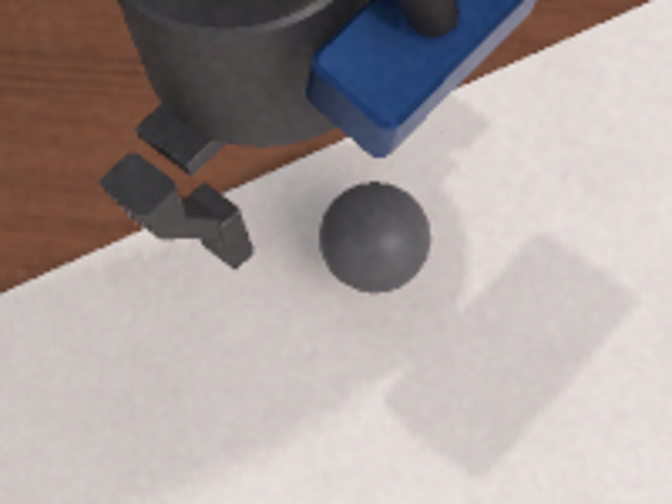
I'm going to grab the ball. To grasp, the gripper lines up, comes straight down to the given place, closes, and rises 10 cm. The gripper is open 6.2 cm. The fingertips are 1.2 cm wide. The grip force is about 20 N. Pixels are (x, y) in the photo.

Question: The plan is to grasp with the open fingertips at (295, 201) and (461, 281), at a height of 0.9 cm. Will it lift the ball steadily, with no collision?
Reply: Yes
